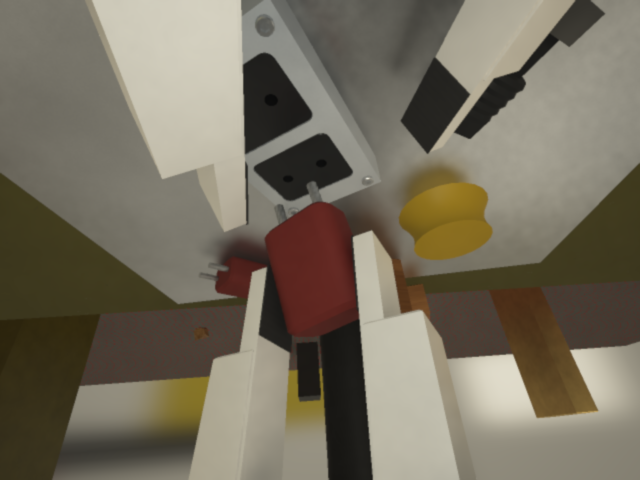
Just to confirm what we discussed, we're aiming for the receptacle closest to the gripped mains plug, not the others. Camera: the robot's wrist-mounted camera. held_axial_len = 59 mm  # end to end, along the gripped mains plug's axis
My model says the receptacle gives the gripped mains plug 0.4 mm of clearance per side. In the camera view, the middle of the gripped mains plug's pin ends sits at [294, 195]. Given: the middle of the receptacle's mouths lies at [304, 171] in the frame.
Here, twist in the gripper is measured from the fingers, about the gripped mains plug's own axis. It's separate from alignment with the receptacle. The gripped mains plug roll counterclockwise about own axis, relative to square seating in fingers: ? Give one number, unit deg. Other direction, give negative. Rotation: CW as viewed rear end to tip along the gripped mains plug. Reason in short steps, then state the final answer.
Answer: Across its tip, its midline runs from [275, 208] to [314, 181]
Square in the fingers, that would run from [273, 207] to [315, 182]
So it's rolled about 5° counterclockwise
Answer: 5
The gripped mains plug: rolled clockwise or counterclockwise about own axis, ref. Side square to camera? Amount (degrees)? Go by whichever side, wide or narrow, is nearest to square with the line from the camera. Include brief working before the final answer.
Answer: Across its tip, its midline runs from [275, 208] to [314, 181]
Square to the camera, that would run from [269, 203] to [319, 187]
So it's rolled about 27° counterclockwise
Answer: Counterclockwise, 27°
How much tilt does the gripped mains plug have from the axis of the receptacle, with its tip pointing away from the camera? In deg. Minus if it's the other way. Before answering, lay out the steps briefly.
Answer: If it were straight, the gripped mains plug would be seen about 50° from end-on
It's seen about 55° from end-on
Its rear end leans 55 - 50 = 5° away from the camera, so its tip points toward the camera
Answer: -5
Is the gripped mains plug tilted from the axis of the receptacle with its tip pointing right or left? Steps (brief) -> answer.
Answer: Tip at [294, 195]
50 mm back along its center line: [328, 299]
If it were straight, that would be at [298, 301]
The difference has a component of 29.7 px right
At about 2.69 px/mm, that's 29.7 / 2.69 = 11.0 mm
Its rear end leans asin(11.0 / 50) = 13° that way, so its tip points left
Answer: Left
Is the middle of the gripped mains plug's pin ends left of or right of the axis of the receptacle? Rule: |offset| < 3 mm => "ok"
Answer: Left
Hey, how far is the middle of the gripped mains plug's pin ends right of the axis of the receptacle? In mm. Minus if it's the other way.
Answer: -5.2
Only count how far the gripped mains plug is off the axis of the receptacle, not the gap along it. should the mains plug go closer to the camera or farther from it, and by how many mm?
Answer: farther from the camera, 3.8 mm
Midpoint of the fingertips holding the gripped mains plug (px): [320, 263]
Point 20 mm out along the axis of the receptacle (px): [306, 203]
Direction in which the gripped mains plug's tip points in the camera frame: [-0.29, -0.85, 0.44]
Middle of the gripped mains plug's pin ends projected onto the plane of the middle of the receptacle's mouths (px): [293, 166]
